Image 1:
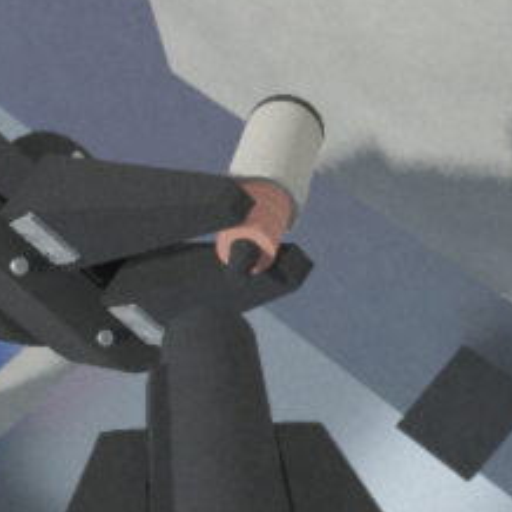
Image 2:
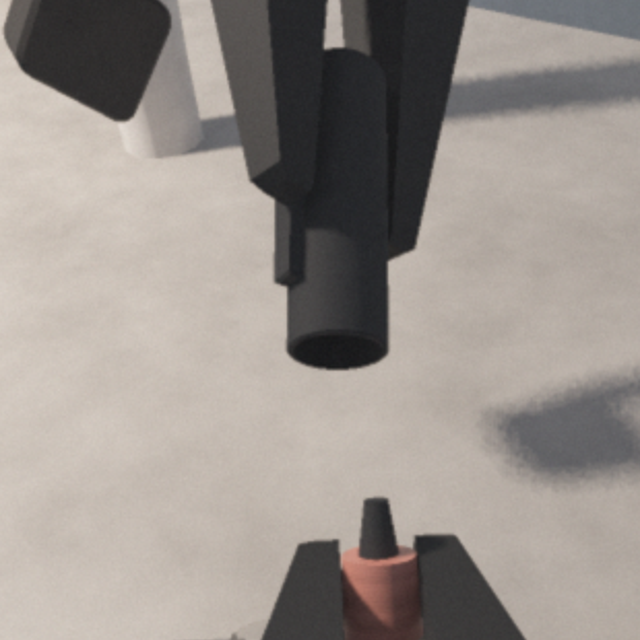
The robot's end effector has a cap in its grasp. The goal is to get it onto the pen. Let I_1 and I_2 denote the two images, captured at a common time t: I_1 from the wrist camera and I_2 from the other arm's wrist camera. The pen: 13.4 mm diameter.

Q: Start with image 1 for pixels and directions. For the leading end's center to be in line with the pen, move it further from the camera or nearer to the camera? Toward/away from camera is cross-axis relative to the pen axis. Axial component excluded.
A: further

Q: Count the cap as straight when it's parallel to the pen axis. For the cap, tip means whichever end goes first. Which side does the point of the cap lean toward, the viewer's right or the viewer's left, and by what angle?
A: The viewer's left, 14.8°

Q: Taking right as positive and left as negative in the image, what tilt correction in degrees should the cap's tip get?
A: 14.8°

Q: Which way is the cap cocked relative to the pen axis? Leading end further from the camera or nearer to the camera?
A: further

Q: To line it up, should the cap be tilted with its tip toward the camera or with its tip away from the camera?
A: Tilt it 16.3° with its tip toward the camera.
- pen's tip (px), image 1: (235,281)
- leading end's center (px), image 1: (208,345)
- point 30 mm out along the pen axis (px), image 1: (196,400)
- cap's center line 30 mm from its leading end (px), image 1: (222,474)
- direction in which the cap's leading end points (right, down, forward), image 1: [-0.02, -0.63, 0.78]
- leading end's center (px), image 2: (337,352)
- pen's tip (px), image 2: (376,499)
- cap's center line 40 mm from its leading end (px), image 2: (338,130)
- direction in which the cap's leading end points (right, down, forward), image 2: [0.00, 0.98, -0.18]
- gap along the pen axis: 23.3 mm
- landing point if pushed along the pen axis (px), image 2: (345,495)
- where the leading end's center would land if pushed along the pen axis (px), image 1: (238,254)

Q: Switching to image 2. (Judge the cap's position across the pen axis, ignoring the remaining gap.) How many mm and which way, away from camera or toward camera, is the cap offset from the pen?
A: 5.0 mm away from the camera.

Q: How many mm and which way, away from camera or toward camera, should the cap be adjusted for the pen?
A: 5.0 mm toward the camera.
